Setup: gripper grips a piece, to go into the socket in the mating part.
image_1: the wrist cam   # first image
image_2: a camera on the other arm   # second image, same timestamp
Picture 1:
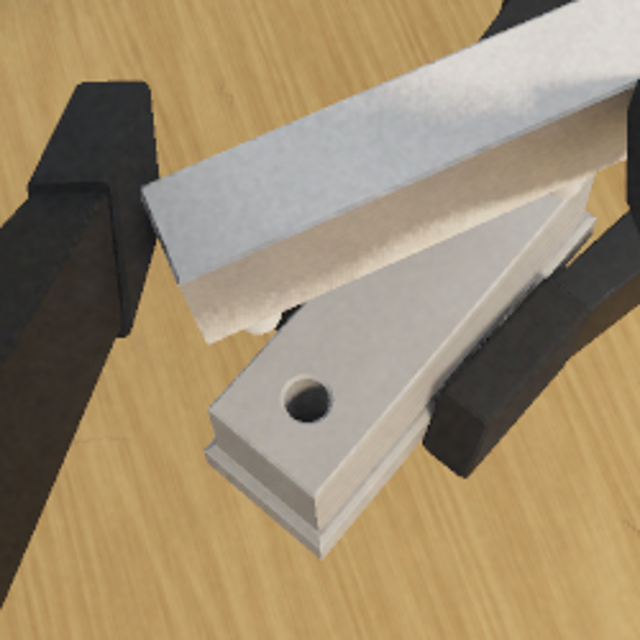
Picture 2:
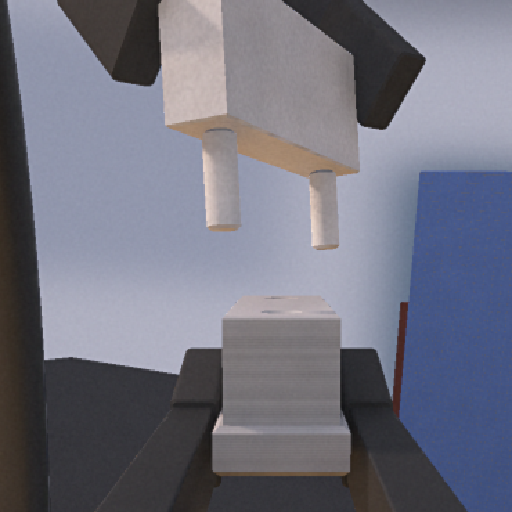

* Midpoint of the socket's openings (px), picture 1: (409, 281)
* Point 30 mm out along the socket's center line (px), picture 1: (415, 177)
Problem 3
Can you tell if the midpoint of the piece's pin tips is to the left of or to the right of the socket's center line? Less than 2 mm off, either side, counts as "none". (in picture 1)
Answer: none
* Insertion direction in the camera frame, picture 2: [0.00, 0.99, 0.15]
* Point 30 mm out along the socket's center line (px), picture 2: (281, 132)
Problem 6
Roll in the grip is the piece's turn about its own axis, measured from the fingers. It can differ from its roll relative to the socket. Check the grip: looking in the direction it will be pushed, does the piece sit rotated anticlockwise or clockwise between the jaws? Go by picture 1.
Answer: It sits rotated anticlockwise between the jaws.
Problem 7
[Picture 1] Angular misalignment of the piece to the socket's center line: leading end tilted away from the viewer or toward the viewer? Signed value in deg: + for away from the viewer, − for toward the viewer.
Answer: +7
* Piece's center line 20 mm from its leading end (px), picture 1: (411, 190)
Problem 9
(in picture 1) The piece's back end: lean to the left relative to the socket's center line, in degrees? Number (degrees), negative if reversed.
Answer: +1
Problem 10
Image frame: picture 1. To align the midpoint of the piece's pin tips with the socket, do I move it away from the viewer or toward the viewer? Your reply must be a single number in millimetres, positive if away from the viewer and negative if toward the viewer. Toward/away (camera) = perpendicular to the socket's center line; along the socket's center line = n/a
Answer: 0.0
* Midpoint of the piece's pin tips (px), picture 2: (281, 240)
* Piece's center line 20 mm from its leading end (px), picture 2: (275, 127)
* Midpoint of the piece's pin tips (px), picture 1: (412, 245)
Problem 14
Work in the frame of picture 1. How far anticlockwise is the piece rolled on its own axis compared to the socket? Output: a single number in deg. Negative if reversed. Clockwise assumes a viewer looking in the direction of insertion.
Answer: -26
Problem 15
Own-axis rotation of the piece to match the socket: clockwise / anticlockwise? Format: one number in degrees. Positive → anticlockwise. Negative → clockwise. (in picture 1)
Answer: +26
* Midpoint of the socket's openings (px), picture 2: (281, 303)
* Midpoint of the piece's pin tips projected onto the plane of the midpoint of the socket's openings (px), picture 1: (410, 281)
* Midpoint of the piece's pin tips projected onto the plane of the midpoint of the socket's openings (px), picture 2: (281, 303)
